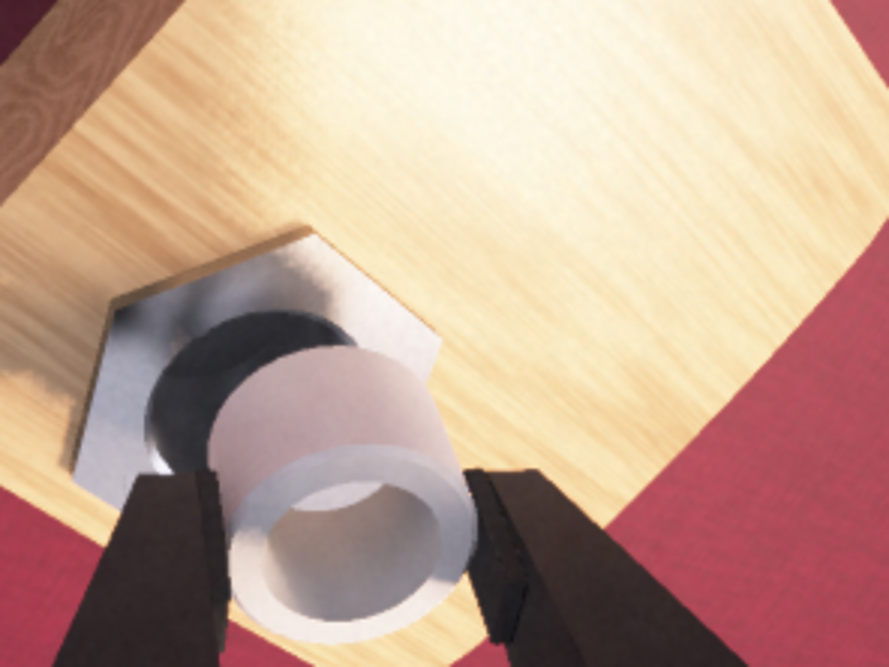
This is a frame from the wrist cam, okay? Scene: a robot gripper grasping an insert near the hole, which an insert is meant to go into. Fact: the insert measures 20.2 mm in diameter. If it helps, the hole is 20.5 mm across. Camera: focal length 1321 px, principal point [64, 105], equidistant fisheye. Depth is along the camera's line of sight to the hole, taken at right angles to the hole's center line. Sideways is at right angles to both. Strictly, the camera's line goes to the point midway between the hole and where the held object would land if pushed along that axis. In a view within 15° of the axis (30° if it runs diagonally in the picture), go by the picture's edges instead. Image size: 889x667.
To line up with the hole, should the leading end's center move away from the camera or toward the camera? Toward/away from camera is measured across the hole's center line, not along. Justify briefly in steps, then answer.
Leading end at [325, 446], hole at [260, 412]
Gap along the axis ≈ 10.3 mm
Pushed straight in, it lands at [290, 383]
Its miss has a component of 11.8 px toward the camera
Scale that way ≈ 8.45 px/mm
Offset = 11.8 / 8.45 = 1.4 mm
Final answer: away
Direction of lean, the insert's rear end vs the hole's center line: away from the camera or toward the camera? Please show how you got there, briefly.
If it were straight, the insert would be seen about 41° from end-on
It's seen about 36° from end-on
Its rear end leans 41 - 36 = 5° toward the camera, so its leading end points away from the camera
Final answer: toward
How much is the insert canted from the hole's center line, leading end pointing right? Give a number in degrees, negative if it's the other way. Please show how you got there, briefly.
Leading end at [325, 446]
10 mm back along its center line: [342, 517]
If it were straight, that would be at [363, 516]
The difference has a component of 19.1 px left
At about 12.57 px/mm, that's 19.1 / 12.57 = 1.5 mm
Its rear end leans asin(1.5 / 10) = 9° that way, so its leading end points right
Final answer: 9
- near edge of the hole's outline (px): [217, 333]
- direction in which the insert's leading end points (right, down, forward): [0.03, -0.35, 0.94]
